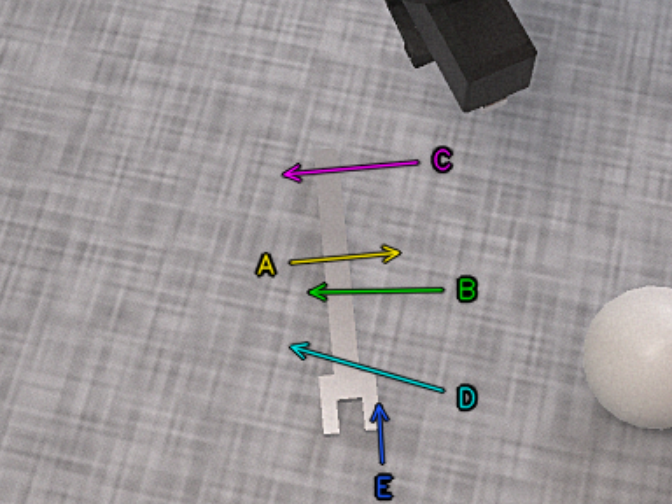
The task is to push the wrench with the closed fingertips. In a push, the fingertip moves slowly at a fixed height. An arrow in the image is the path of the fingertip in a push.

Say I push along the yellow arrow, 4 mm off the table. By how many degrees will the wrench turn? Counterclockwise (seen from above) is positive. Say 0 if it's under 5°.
-35
